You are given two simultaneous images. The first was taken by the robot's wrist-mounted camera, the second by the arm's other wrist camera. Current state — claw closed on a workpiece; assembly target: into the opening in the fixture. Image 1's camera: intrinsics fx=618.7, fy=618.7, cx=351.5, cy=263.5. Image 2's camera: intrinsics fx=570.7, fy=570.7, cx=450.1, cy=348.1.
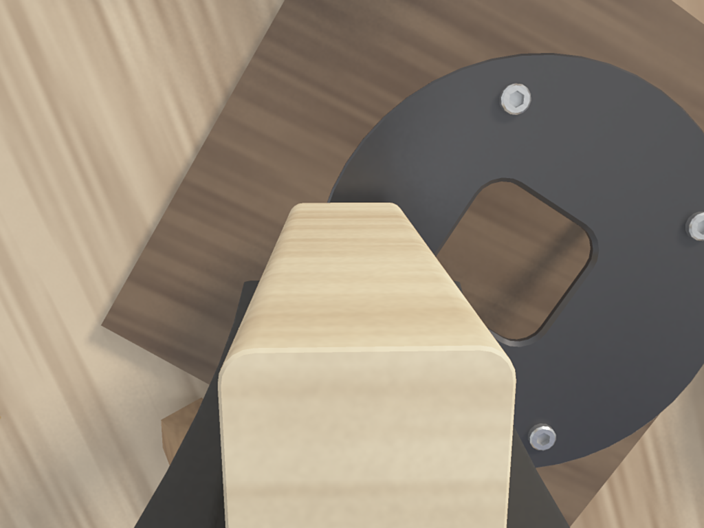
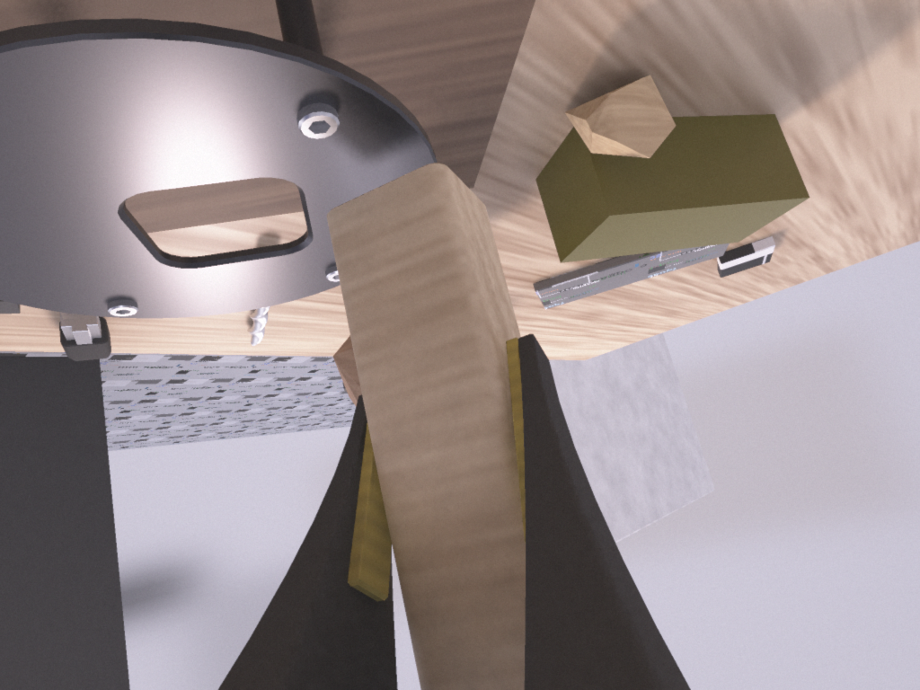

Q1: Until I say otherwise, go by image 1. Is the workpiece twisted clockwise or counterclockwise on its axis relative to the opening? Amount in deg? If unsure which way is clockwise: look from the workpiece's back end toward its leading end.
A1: counterclockwise, 32.1°

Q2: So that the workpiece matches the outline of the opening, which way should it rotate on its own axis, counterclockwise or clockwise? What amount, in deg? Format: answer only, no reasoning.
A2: clockwise, 32.1°

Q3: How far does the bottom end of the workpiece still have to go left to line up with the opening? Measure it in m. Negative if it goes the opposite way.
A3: -0.0321

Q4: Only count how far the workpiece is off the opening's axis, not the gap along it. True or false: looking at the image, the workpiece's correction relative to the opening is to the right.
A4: True

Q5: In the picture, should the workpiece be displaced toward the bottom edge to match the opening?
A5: Yes
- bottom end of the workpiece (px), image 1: [346, 258]
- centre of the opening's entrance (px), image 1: [511, 265]
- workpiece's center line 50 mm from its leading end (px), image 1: [357, 373]
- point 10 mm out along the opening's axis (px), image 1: [527, 278]
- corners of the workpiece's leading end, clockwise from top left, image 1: [288, 202], [402, 202], [400, 311], [291, 312]
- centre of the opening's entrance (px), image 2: [226, 228]
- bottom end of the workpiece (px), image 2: [409, 211]
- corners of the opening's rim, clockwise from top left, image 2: [110, 199], [295, 175], [311, 249], [170, 270]
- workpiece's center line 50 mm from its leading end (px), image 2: [488, 544]
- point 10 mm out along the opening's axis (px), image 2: [234, 282]
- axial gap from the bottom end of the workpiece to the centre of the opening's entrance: 0.0090 m
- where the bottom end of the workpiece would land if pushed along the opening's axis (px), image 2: [397, 160]
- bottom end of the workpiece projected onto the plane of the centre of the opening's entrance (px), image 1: [345, 247]

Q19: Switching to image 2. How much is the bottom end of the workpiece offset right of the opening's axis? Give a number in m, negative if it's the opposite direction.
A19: 0.0291

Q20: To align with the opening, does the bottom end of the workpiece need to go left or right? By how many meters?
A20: left, 0.0291 m
